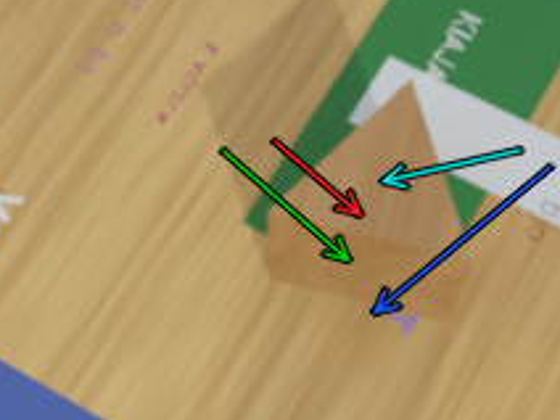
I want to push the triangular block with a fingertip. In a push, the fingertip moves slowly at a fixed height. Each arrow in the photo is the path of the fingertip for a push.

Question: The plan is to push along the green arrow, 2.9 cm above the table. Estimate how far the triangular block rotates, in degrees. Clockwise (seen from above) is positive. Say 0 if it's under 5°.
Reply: -52
